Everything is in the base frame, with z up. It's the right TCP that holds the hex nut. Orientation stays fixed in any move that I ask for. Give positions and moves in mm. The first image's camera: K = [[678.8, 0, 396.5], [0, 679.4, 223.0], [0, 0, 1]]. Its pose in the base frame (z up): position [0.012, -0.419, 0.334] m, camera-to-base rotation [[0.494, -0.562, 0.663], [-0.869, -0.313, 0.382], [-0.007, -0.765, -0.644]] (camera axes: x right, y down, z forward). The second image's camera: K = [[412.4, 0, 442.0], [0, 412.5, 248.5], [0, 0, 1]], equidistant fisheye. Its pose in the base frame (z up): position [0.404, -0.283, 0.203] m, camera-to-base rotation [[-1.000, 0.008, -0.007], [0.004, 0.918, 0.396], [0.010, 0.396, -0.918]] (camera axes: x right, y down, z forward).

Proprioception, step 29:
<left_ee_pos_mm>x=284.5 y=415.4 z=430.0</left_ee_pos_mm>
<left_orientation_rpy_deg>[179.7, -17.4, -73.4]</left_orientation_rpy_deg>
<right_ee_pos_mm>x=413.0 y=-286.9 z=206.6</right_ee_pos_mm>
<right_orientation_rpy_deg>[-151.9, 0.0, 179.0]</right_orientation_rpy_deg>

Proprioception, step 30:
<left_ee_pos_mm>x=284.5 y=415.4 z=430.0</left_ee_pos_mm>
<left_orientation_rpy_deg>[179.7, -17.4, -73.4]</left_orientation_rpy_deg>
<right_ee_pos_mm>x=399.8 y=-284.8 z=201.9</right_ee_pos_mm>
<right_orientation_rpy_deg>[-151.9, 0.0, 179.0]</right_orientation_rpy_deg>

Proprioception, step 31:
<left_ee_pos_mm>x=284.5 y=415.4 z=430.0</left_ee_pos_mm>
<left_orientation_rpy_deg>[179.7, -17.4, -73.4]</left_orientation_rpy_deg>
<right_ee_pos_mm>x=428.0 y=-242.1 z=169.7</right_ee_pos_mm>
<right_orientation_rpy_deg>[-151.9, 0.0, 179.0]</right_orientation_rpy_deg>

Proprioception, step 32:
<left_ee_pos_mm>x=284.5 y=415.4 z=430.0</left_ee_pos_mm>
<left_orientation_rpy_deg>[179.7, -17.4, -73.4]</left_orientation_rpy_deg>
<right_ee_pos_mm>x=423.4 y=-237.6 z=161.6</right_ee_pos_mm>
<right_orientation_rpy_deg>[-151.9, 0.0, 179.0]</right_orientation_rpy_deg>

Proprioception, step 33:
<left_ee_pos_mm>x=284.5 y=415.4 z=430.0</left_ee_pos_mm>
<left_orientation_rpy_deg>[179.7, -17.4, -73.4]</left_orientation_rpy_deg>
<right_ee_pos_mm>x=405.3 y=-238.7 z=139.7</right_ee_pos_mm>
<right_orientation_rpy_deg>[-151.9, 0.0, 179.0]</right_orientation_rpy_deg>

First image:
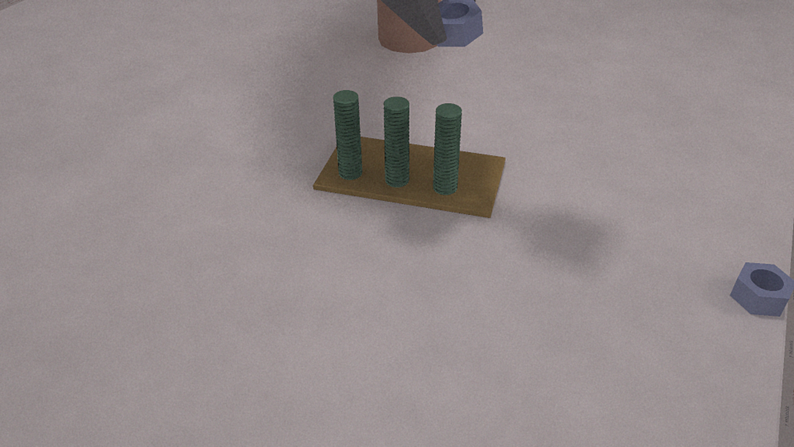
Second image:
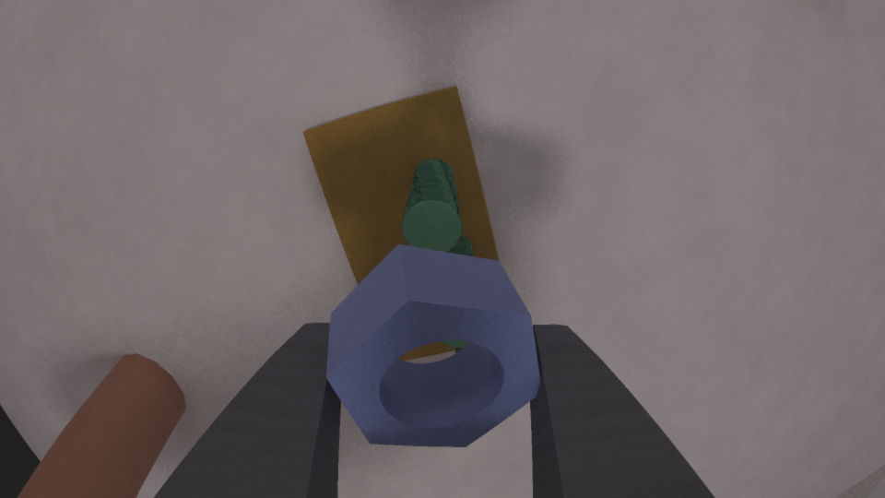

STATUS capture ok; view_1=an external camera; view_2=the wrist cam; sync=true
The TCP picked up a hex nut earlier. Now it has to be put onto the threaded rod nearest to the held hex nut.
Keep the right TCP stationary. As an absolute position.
x=405.3 y=-238.7 z=139.7
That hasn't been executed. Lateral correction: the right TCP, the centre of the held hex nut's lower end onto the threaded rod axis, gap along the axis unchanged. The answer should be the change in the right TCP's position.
x=0.0 y=2.7 z=0.0
